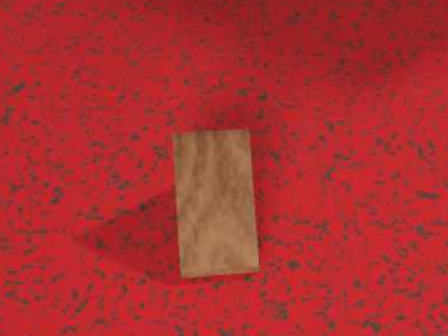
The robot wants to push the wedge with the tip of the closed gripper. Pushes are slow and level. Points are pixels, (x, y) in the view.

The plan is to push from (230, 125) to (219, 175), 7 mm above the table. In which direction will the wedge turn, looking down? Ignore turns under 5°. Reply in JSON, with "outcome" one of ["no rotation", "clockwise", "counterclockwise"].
{"outcome": "no rotation"}
